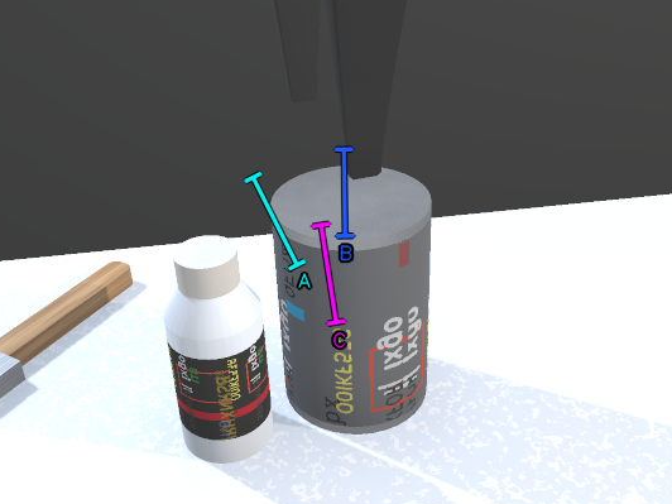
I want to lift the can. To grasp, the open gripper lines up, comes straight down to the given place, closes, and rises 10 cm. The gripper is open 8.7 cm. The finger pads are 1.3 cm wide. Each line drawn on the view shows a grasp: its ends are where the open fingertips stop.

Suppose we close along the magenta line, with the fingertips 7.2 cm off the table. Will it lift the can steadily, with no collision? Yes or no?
Yes
